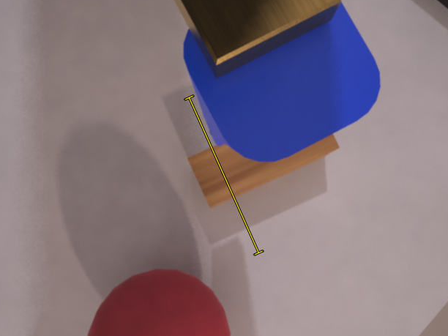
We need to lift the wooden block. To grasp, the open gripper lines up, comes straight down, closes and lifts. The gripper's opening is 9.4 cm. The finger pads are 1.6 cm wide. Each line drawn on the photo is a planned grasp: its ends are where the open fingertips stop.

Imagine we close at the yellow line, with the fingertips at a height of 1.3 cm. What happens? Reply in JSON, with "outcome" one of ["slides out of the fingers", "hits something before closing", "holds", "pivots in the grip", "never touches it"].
{"outcome": "holds"}
